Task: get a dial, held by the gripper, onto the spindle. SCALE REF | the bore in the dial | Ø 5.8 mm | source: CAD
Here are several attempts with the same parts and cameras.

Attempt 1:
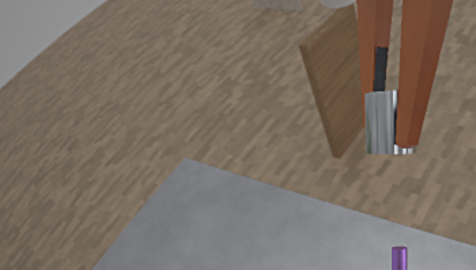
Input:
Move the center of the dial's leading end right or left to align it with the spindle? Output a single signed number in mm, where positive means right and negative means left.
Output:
3

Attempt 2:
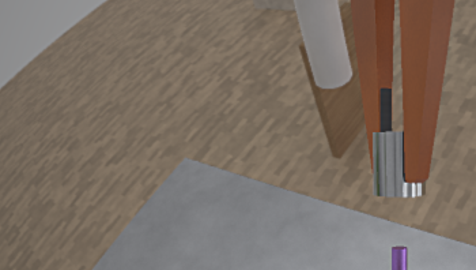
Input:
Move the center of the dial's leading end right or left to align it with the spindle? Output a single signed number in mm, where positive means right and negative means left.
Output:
0

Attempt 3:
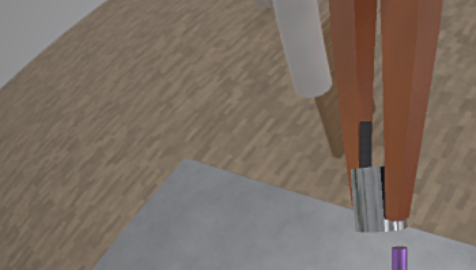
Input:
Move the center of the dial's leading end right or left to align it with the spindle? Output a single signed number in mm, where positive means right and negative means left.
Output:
6
